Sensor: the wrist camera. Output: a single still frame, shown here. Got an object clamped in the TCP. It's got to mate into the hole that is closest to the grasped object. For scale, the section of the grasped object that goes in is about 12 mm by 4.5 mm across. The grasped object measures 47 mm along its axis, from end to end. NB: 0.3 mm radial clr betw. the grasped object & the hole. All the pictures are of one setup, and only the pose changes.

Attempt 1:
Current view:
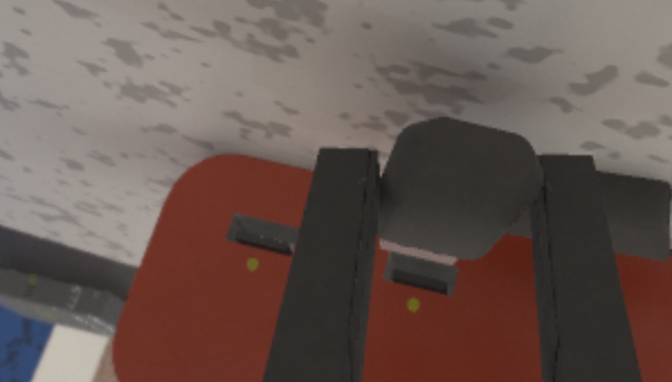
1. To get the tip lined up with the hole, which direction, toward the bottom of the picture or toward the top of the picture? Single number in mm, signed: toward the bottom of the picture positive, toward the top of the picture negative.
0

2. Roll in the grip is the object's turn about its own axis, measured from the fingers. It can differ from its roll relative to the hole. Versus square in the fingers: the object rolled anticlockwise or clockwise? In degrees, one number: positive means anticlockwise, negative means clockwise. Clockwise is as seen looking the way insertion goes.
-9

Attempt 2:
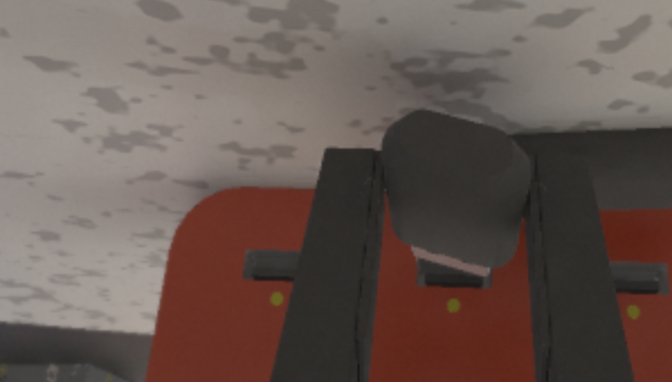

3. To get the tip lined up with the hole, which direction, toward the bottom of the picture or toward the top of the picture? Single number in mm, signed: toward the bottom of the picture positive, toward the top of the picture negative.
0

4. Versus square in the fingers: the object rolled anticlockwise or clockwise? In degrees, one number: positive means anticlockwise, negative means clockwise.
-14

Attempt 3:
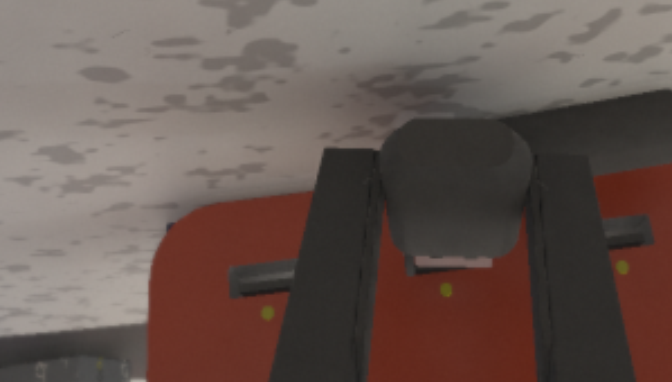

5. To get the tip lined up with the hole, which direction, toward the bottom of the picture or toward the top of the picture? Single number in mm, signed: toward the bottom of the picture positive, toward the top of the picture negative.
-1

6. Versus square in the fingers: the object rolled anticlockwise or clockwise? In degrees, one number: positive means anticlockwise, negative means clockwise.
1

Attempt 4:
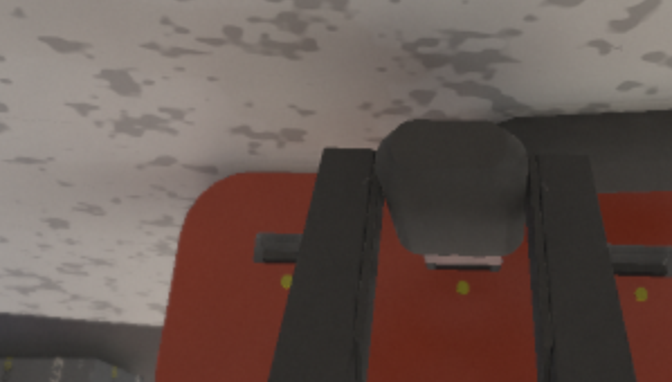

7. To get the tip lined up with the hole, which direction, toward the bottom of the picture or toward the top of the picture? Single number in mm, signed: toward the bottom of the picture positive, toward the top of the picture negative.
-2

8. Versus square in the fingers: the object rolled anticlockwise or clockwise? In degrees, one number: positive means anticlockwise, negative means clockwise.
0

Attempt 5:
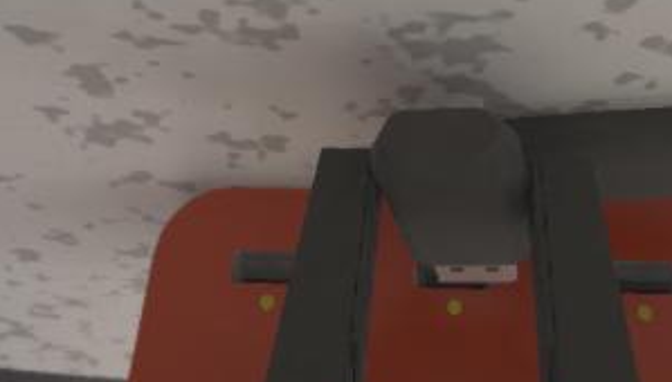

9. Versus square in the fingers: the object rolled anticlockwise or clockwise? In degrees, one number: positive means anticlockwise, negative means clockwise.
0
